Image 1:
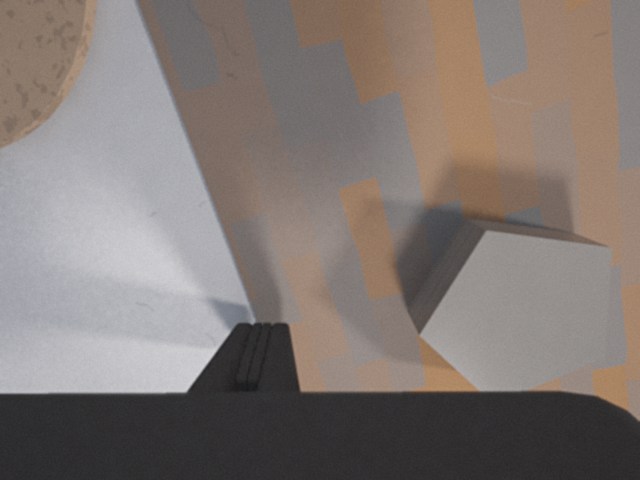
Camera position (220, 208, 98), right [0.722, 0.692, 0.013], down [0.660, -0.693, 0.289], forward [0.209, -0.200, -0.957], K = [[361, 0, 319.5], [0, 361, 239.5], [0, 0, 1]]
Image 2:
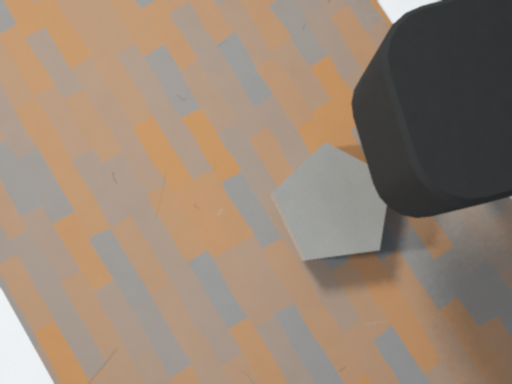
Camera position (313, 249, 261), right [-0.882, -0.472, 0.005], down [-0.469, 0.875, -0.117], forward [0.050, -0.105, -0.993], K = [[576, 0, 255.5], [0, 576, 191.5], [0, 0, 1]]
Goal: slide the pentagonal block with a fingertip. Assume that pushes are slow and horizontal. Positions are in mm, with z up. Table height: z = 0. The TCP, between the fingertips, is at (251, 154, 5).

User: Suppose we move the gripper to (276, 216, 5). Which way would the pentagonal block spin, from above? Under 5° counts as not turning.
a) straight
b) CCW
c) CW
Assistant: c

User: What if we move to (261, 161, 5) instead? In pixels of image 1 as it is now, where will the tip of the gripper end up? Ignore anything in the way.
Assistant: (305, 347)

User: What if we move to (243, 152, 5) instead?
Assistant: (238, 330)
